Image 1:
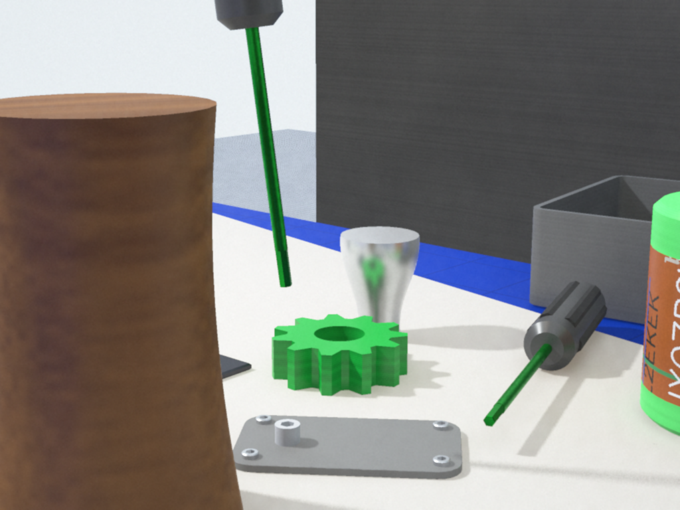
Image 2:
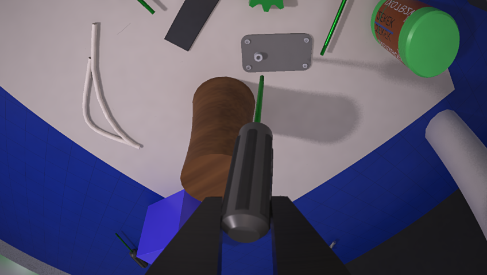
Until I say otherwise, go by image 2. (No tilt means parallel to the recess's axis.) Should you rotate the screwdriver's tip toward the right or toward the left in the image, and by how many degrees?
Toward the left, 7°
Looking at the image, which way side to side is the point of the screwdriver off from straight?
Right
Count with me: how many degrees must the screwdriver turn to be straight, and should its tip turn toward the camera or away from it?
3 degrees, toward the camera.
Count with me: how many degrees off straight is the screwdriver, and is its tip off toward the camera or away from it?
3 degrees, away from the camera.
